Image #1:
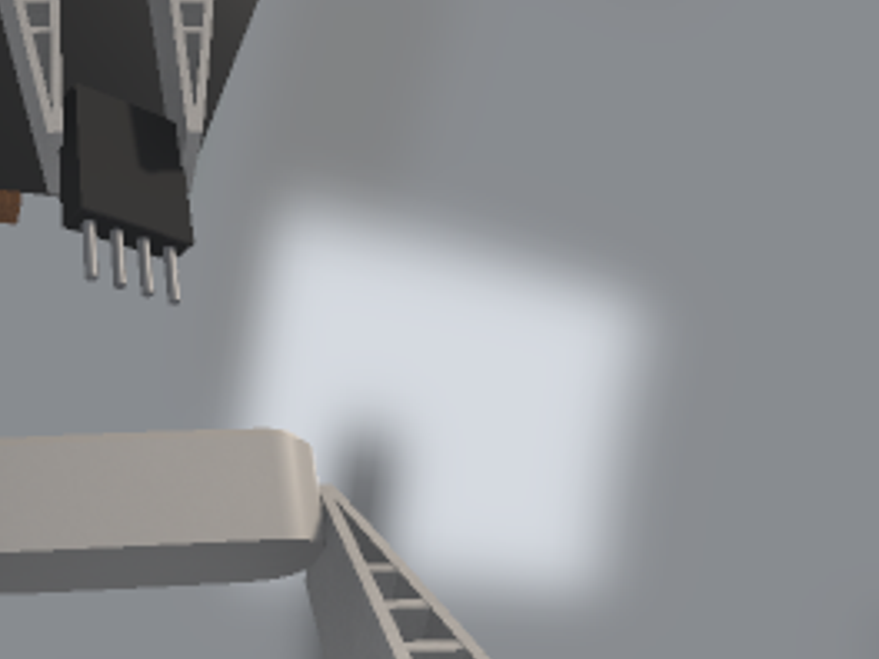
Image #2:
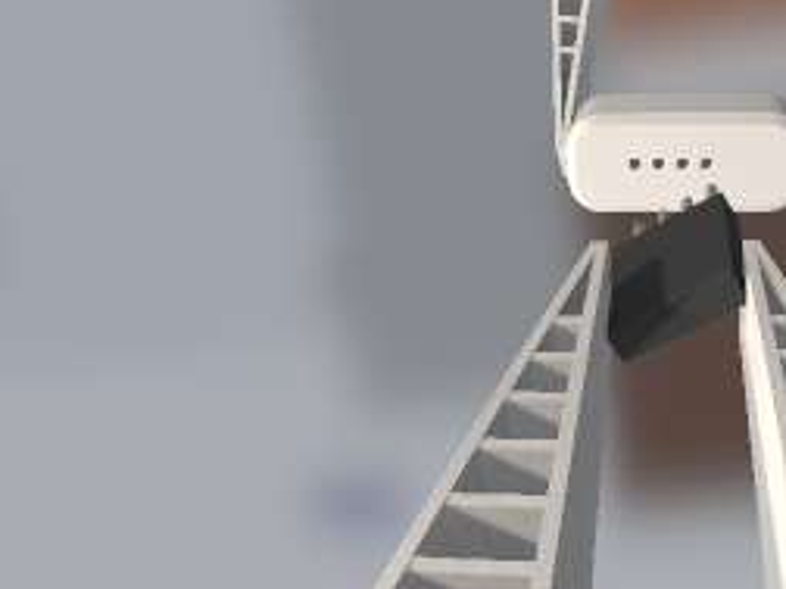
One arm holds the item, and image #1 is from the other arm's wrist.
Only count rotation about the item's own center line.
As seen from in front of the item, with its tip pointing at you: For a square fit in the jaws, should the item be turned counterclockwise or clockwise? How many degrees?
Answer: counterclockwise, 29.7°
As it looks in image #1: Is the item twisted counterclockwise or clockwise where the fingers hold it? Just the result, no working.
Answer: clockwise
